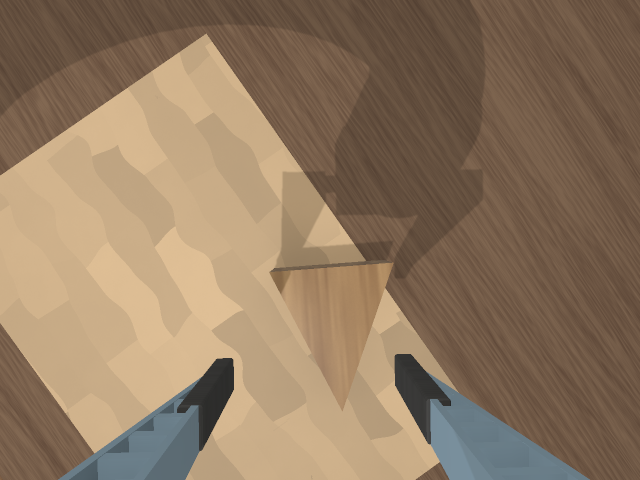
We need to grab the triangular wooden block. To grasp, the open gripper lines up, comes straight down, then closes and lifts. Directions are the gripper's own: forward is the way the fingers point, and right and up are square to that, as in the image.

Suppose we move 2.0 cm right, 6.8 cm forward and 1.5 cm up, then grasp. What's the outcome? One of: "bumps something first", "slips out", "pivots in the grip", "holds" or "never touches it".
bumps something first

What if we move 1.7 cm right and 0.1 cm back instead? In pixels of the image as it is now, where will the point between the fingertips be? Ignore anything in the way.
(354, 372)

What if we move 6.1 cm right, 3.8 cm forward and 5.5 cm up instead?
(425, 240)

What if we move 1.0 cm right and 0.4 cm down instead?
(337, 380)

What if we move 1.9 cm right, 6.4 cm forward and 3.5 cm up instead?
(343, 274)

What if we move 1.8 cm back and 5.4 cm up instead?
(312, 247)

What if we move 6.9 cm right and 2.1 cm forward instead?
(454, 352)

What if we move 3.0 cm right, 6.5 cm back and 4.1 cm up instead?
(436, 302)

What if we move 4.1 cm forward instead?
(314, 343)
